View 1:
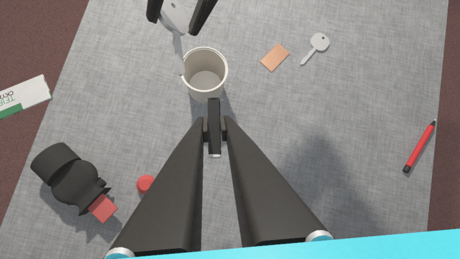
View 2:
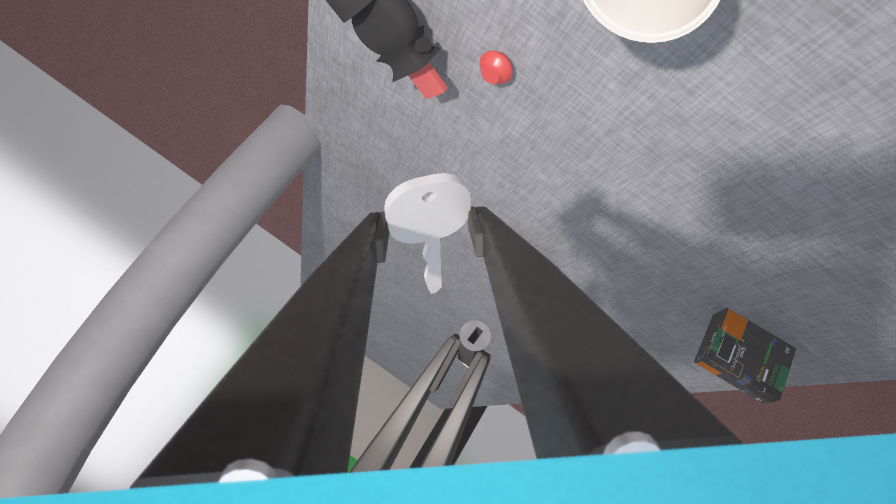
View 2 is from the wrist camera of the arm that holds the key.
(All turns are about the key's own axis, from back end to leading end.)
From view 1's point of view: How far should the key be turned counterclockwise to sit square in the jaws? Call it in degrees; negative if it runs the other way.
13

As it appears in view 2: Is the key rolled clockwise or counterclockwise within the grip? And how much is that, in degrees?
13° counterclockwise

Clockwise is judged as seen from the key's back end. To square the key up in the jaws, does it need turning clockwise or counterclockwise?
Clockwise
